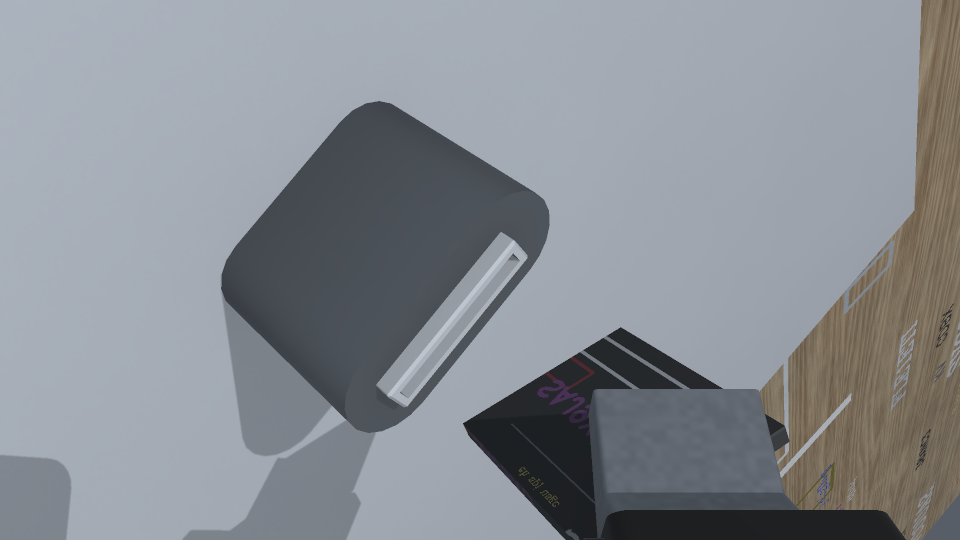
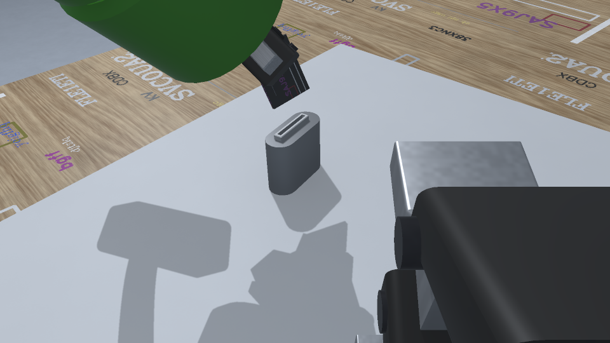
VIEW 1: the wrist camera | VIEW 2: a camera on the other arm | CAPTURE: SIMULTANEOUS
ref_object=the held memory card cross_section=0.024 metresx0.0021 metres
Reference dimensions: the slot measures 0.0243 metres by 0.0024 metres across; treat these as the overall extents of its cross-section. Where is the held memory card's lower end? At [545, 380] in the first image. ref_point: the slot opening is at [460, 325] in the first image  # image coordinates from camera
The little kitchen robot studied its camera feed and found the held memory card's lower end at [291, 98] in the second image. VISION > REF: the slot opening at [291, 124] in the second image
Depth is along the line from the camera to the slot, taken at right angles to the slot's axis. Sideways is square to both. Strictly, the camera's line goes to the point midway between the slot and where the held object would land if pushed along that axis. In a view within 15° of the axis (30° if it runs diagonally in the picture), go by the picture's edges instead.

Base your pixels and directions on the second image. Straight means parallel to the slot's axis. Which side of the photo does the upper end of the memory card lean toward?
The left.
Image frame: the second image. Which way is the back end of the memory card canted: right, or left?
It's canted left.
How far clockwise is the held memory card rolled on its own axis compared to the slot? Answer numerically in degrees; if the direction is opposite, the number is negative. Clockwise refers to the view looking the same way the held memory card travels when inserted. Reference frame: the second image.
22
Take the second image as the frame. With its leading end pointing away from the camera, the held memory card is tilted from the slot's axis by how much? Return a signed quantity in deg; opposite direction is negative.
-15
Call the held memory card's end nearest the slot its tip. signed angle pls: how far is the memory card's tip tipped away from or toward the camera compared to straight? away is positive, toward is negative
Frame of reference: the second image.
-15°
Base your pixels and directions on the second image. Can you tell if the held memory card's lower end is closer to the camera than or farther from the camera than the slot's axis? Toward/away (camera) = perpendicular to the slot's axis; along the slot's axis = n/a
farther
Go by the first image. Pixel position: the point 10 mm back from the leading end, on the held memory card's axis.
[584, 410]
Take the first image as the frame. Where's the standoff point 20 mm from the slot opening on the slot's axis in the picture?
[564, 407]
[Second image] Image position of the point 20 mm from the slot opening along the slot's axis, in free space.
[290, 92]
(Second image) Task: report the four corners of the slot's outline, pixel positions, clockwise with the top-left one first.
[277, 134], [302, 114], [305, 115], [280, 135]
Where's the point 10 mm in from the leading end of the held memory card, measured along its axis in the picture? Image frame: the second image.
[283, 82]
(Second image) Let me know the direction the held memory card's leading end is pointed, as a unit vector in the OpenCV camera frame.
[0.39, 0.84, 0.36]
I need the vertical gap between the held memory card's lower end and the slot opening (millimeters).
15.7 mm
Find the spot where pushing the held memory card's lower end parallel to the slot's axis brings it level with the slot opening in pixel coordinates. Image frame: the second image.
[292, 123]
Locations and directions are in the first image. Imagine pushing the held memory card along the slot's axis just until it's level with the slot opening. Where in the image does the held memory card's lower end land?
[465, 318]
